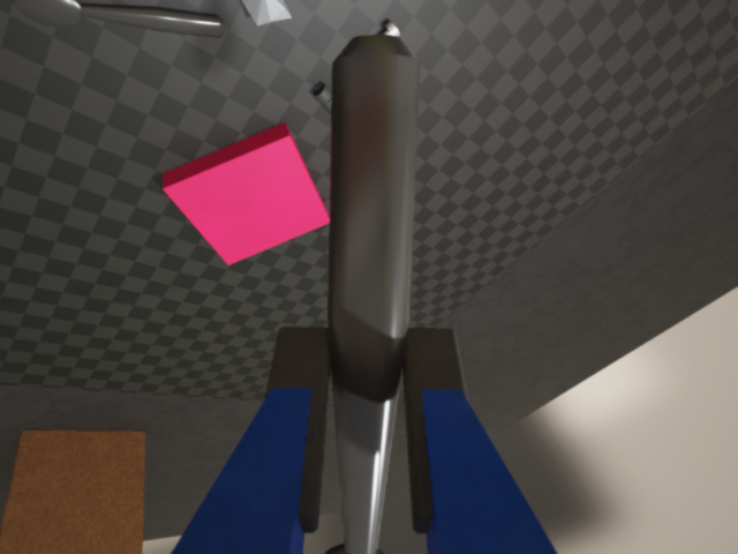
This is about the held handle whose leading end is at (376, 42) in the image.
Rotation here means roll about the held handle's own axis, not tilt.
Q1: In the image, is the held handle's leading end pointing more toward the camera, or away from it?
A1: Away

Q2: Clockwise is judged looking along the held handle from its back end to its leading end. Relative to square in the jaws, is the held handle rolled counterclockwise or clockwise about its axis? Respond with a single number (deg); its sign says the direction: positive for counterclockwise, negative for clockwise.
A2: 11
